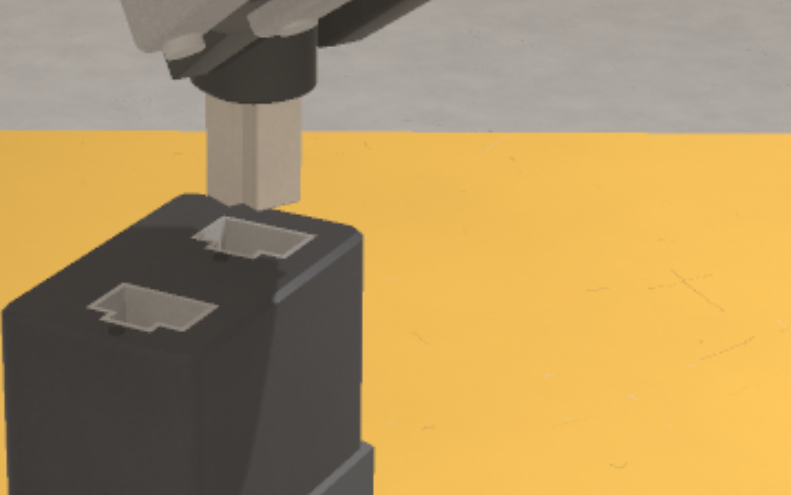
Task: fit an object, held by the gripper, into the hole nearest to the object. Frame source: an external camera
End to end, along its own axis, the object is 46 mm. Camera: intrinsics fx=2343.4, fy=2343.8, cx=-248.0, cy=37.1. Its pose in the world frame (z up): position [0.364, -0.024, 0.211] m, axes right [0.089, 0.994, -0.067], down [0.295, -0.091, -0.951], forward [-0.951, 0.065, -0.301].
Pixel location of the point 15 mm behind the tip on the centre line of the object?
(252, 84)
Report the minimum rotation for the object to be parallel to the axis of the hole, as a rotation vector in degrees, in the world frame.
[0, 0, 0]
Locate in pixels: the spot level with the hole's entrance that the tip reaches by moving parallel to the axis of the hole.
(253, 245)
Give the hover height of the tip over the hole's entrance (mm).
7.4 mm
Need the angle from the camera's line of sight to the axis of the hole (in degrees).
67 deg
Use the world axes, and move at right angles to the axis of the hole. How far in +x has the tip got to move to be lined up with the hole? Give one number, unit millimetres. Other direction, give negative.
-2.9
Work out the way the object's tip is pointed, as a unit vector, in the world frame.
[0.00, 0.00, -1.00]
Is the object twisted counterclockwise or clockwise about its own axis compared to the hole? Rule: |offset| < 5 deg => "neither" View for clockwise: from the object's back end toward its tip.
clockwise
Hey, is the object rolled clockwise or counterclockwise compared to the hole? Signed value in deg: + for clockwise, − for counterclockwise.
+27
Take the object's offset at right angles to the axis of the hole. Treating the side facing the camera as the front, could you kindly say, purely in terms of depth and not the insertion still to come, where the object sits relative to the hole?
In front of it
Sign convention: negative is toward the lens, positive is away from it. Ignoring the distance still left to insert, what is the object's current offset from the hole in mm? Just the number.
-3.0
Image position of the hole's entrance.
(253, 236)
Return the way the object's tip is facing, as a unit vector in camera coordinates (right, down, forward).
[0.07, 0.95, 0.30]
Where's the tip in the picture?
(253, 193)
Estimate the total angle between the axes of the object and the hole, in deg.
0 deg
